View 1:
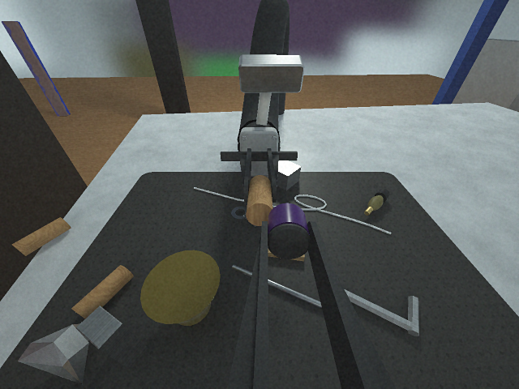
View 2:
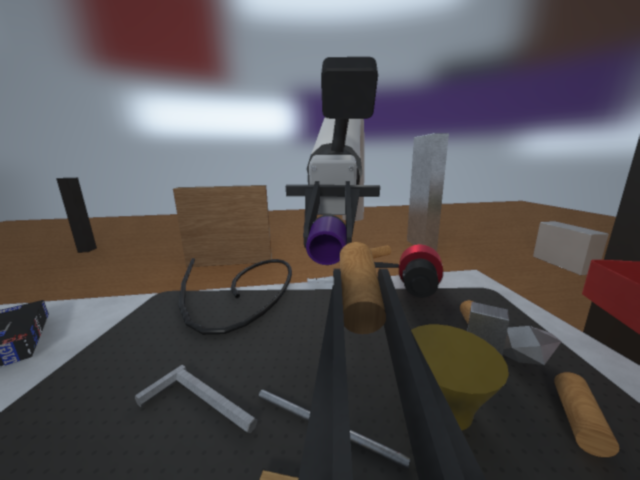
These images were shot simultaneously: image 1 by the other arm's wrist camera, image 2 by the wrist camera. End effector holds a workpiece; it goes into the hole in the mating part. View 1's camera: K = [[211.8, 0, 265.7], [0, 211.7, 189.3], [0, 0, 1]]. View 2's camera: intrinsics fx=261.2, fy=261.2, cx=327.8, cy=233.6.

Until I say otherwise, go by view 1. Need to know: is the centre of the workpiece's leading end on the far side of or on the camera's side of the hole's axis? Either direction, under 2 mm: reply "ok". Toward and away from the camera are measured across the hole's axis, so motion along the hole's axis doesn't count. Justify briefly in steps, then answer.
View 1: leading end at (259, 215), hole at (286, 218)
View 2: leading end at (355, 256), hole at (325, 248)
Let g be the gap along the axis, d the offset away from view 1's camera, and s the offset to the right in view 1
s ≈ -17.4 mm
In view 1 it looks 3.7 mm out along the axis: 0.57 g - 0.82 d - 0.09 s = 3.7
In view 2 it looks 0.9 mm out along the axis: 0.52 g + 0.84 d + 0.14 s = 0.9
Solving: g = 5.0 mm, d = 0.9 mm
Answer: ok
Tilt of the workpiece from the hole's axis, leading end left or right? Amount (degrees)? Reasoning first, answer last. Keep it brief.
Leading end at (259, 215)
30 mm back along its center line: (260, 193)
If it were straight, that would be at (262, 193)
The difference has a component of 2.3 px left
At about 1.27 px/mm, that's 2.3 / 1.27 = 1.8 mm
Its back end leans asin(1.8 / 30) = 3° that way, so its leading end points right
Answer: 3 degrees right
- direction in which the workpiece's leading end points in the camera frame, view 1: [0.02, 0.45, -0.89]
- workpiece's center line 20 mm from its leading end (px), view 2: (358, 278)
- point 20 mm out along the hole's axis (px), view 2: (322, 269)
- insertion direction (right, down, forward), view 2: [0.09, -0.47, 0.88]
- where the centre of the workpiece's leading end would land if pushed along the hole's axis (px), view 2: (355, 251)
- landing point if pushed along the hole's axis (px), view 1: (259, 219)
